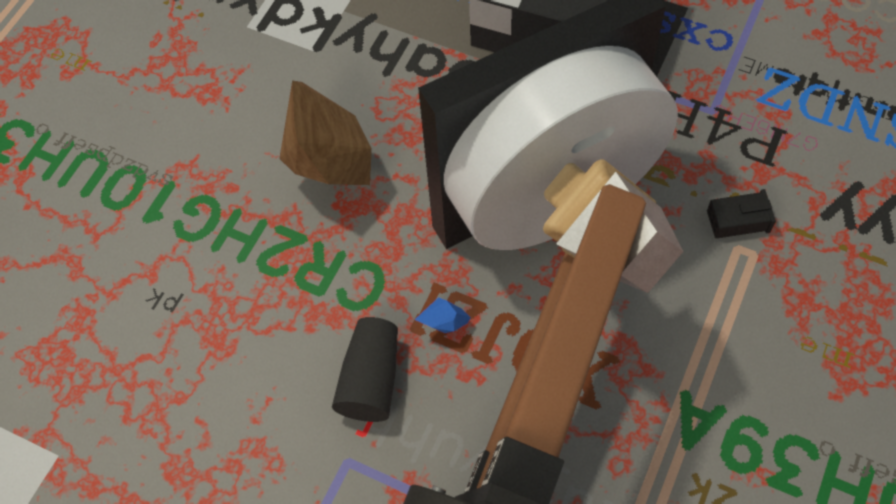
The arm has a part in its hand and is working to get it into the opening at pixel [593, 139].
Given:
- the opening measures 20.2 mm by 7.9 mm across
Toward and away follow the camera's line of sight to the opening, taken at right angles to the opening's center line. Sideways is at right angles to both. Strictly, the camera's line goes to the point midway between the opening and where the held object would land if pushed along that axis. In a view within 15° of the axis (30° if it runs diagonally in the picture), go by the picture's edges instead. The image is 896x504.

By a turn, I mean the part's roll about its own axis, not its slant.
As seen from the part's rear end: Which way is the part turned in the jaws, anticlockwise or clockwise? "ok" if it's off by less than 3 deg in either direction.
anticlockwise
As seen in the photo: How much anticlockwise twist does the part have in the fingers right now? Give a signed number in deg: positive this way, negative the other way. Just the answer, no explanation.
30
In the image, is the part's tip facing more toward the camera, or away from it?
away
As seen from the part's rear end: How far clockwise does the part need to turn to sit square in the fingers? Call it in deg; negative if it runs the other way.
30
